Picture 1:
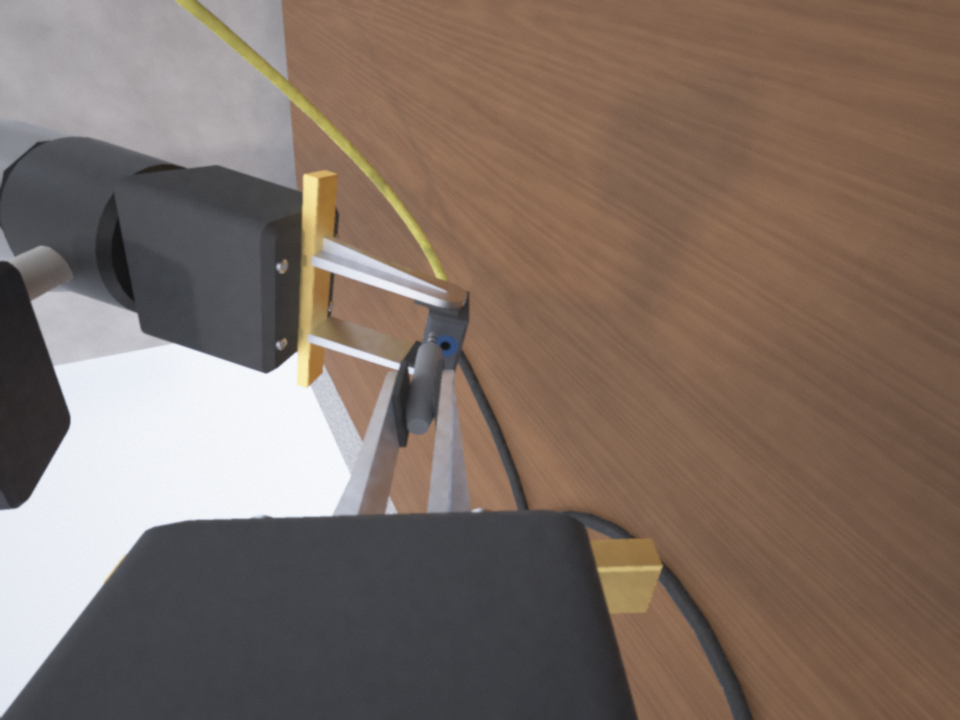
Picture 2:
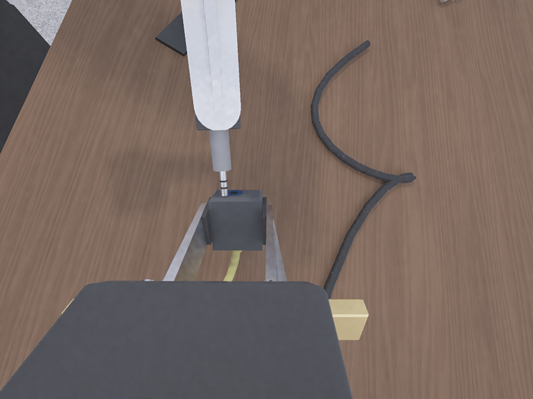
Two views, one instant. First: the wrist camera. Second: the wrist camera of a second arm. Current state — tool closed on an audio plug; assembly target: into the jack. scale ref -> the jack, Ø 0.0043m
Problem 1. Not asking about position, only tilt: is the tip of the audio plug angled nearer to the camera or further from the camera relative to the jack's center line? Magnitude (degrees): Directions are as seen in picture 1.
1° further

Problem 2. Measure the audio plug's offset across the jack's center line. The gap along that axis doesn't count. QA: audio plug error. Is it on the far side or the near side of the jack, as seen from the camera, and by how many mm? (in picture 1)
Near side, 4.4 mm
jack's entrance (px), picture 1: (445, 345)
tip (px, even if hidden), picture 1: (433, 334)
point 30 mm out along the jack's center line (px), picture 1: (440, 392)
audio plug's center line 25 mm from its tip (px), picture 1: (427, 370)
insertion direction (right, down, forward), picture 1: [-0.02, -0.53, 0.85]
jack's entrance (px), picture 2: (234, 192)
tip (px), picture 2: (224, 195)
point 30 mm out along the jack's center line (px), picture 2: (230, 135)
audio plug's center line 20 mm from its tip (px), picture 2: (221, 157)
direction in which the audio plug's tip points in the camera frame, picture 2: [0.02, 0.94, 0.34]
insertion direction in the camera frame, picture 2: [0.00, 0.94, 0.34]
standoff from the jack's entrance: 0.2 mm
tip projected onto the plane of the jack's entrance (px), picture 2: (224, 196)
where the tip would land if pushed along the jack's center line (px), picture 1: (433, 334)
